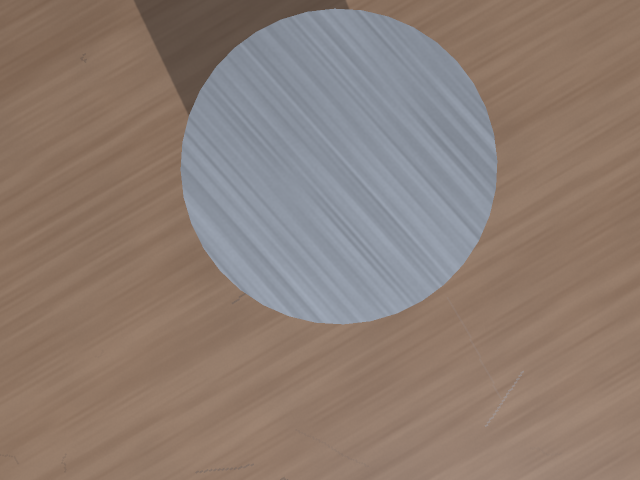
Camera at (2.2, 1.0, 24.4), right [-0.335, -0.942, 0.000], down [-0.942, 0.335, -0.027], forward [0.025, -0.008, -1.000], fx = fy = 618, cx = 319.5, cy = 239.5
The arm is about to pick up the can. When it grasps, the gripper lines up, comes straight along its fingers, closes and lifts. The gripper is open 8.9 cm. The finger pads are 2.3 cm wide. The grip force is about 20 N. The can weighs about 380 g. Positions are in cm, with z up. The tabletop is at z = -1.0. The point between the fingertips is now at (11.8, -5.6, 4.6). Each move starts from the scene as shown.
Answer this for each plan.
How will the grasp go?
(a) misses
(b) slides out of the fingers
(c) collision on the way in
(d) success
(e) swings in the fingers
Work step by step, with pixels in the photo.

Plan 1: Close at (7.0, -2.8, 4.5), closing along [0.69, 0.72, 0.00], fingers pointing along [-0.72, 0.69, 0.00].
Open fingertips: (258, 21) and (509, 132)
Their height above the table: 5.5 cm
Way in: clear.
Between the pads: nothing. They close 0.3 cm short of it.
Answer: a

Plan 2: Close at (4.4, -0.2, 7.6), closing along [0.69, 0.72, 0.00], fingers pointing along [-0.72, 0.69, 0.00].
Open fingertips: (189, 99) and (487, 232)
Their height above the table: 8.6 cm
Way in: clear.
The fingers overlap it by 3.4 cm from their tips.
Width at the pads: 7.3 cm
Once gripped, the pads press on it about 10° from head-on.
Weight: about 380 g
Center of mass: (333, 190)
The pads can hold that.
Answer: d
